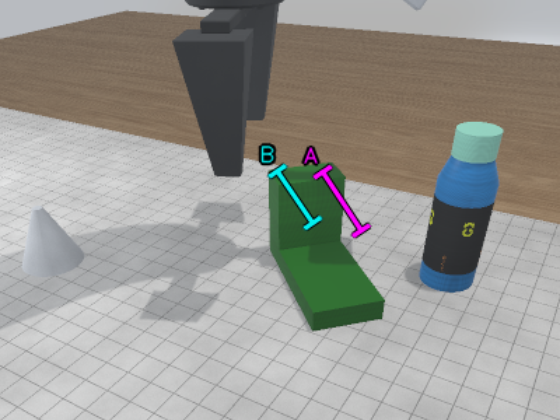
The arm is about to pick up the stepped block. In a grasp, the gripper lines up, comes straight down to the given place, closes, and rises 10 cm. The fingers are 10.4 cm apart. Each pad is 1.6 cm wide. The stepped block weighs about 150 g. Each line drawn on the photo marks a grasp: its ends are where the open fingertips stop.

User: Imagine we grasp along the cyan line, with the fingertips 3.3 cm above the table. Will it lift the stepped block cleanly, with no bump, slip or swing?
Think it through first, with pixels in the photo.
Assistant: Open fingertips: (277, 171) and (312, 223)
Way in: a finger hits the stepped block at (322, 178).
Answer: No.
